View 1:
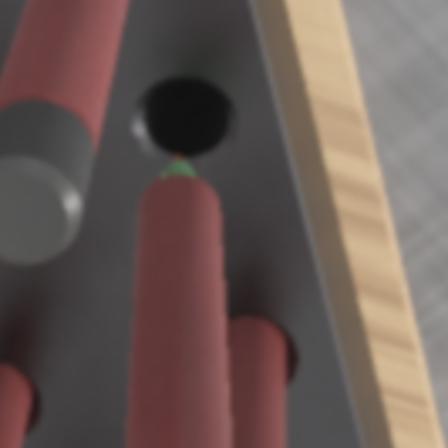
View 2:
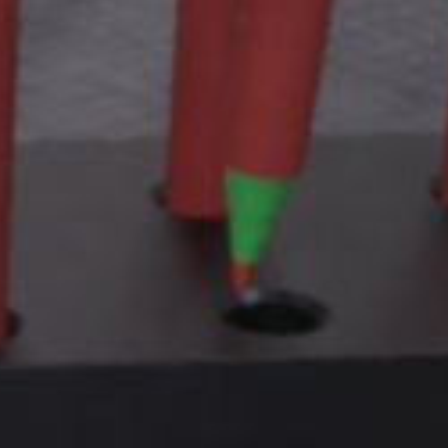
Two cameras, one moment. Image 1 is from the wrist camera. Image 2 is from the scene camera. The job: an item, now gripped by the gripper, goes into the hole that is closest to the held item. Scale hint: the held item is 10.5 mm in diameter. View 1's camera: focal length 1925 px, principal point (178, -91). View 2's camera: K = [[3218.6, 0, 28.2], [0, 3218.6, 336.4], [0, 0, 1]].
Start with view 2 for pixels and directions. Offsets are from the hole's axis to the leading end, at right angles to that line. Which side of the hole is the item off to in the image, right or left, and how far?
Left, 4 mm
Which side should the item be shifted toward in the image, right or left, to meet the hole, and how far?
Right, 4 mm
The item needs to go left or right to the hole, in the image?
Right
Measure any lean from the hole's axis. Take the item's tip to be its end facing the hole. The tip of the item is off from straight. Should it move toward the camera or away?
toward
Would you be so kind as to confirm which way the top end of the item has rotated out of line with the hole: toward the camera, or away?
Toward
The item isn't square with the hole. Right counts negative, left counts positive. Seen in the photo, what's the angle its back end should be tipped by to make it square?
5°
